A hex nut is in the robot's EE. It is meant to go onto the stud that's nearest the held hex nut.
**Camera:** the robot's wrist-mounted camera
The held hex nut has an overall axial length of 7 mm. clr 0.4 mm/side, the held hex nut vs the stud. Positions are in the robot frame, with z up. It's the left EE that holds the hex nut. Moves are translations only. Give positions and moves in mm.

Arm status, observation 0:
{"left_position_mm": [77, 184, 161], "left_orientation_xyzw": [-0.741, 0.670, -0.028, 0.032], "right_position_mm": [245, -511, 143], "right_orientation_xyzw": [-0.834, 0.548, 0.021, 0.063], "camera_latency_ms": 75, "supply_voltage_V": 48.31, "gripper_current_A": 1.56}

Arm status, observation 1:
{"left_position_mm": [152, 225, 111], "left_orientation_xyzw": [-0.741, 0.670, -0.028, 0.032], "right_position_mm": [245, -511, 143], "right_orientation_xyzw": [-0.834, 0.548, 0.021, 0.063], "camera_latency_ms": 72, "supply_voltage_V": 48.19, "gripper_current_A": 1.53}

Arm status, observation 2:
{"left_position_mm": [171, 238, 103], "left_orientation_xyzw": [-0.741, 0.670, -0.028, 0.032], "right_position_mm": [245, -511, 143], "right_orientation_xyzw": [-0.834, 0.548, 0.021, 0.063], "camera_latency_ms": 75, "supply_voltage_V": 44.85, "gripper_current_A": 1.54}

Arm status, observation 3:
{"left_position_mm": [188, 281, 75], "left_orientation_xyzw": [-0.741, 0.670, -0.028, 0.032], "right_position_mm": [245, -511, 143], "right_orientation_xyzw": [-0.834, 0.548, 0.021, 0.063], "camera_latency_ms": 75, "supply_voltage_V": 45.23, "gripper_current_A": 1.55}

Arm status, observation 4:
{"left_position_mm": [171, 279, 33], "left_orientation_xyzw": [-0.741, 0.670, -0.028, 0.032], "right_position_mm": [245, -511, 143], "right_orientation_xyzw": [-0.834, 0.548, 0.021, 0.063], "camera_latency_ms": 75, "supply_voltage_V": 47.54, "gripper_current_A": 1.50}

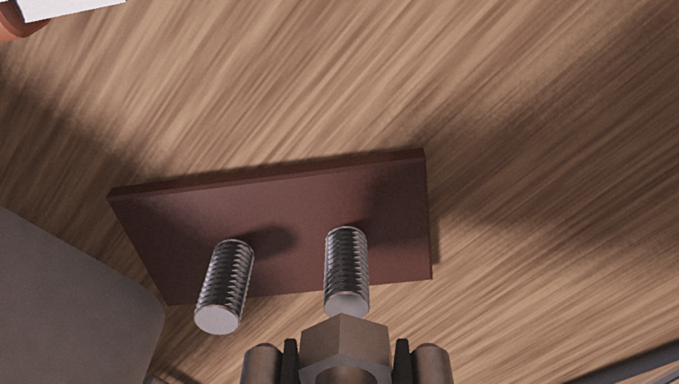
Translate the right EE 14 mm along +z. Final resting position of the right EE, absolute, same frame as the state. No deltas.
[245, -511, 157]
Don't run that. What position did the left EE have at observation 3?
[188, 281, 75]
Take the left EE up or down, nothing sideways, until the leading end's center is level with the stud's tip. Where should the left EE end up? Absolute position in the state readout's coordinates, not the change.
[171, 279, 26]
